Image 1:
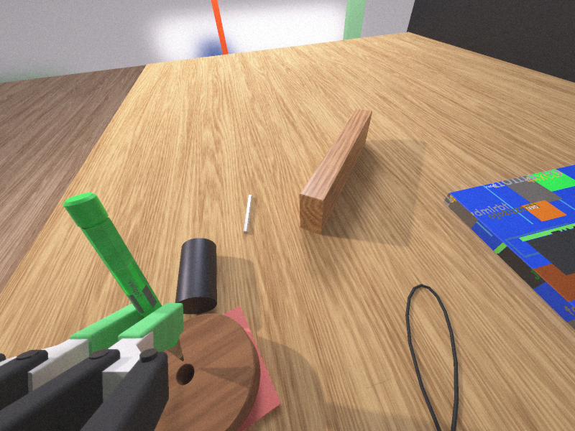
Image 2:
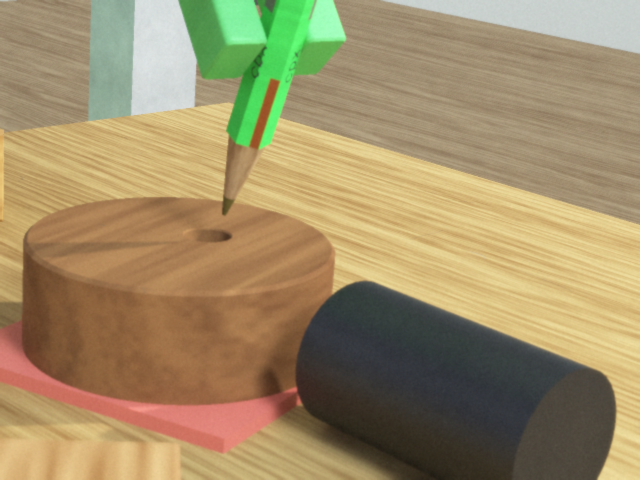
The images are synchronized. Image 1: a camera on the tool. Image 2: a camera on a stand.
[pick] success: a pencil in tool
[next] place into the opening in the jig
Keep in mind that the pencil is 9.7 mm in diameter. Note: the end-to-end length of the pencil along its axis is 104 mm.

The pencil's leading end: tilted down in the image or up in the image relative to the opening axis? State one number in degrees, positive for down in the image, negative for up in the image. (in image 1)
16
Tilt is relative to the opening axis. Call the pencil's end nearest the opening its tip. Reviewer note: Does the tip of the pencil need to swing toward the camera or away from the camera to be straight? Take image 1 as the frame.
The tip needs to swing 10° away from the camera.
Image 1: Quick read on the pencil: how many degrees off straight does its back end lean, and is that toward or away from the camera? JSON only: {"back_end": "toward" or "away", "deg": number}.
{"back_end": "away", "deg": 10}
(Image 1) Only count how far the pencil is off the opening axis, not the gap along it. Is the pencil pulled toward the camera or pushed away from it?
pushed
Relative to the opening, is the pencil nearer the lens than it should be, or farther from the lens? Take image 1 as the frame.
Farther
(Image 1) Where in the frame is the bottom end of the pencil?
(183, 360)
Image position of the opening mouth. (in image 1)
(185, 374)
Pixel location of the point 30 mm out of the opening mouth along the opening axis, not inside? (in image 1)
(161, 364)
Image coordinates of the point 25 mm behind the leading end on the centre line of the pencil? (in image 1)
(166, 334)
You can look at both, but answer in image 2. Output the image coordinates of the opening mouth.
(207, 234)
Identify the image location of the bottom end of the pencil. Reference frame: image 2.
(223, 214)
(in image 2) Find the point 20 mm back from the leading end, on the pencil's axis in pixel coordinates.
(249, 134)
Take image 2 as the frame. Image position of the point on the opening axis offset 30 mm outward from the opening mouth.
(214, 99)
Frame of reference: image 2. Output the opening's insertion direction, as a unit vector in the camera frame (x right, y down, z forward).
[-0.07, 0.95, 0.30]
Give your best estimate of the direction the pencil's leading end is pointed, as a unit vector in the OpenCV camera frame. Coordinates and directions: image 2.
[-0.29, 0.82, 0.49]
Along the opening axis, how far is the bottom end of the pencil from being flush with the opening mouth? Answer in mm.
6.3 mm
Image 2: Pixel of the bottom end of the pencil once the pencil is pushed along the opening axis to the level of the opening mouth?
(222, 242)
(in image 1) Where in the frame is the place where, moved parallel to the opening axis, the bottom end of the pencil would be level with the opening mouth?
(187, 362)
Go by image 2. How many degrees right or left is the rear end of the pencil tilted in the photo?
12° right.
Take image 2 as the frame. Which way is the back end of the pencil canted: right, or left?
It's canted right.
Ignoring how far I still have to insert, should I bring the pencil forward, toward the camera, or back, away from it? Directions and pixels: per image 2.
I should bring it back.
